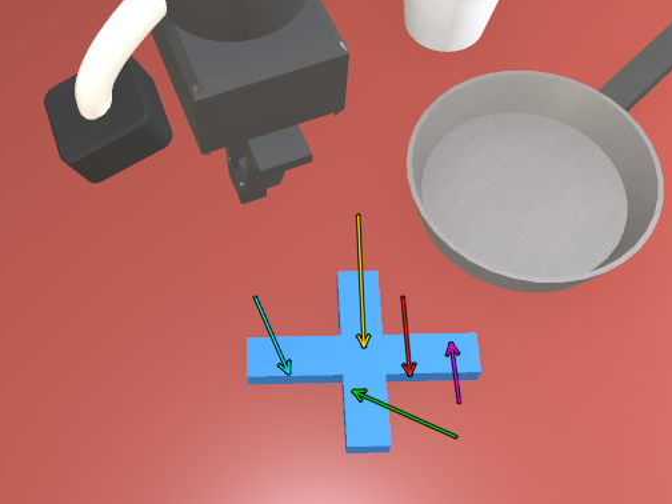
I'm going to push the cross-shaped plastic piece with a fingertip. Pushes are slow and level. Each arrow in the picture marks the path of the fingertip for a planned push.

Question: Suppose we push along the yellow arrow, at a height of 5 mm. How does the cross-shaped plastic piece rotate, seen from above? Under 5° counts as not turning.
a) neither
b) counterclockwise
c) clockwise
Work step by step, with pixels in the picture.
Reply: The push goes from [358, 215] to [363, 346].
In the picture, it goes mostly down.
The center of mass is at [362, 358].
The push's line passes through the center of mass.
Pushing down, through the center of mass, slides it with almost no turn.
Answer: a
